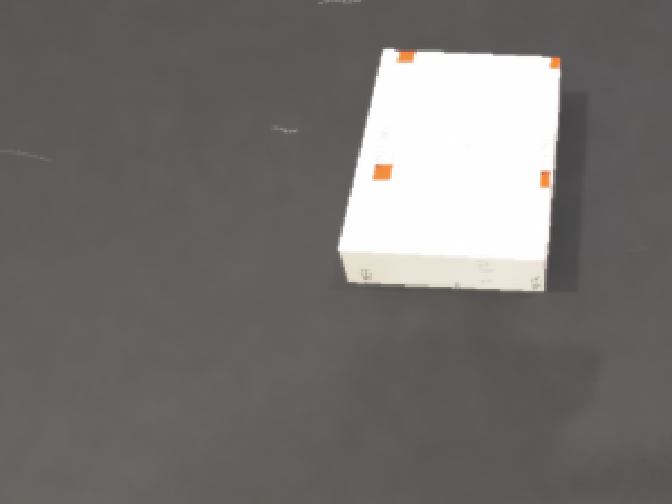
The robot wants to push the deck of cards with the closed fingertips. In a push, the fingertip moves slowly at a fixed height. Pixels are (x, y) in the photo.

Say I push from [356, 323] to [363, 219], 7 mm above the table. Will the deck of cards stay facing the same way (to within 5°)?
No
